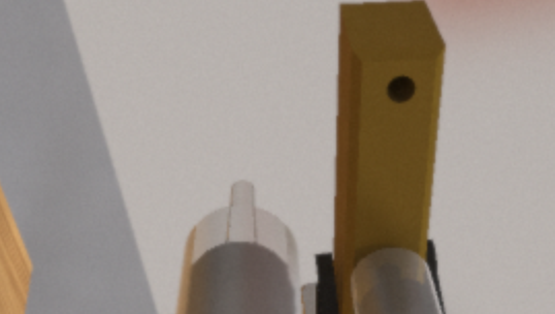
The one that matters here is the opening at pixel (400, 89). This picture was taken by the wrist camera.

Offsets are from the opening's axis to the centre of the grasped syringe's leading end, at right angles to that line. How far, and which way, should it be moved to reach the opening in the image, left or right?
32.2 mm right

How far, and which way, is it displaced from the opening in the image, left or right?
32.2 mm left

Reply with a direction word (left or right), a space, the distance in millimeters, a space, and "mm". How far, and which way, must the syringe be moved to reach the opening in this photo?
right 32.2 mm

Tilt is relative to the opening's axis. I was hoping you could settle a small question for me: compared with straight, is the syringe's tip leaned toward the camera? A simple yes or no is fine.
No

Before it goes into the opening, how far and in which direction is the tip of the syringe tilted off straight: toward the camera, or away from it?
5.2° away from the camera

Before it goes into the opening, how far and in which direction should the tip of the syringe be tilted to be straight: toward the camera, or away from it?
5.2° toward the camera
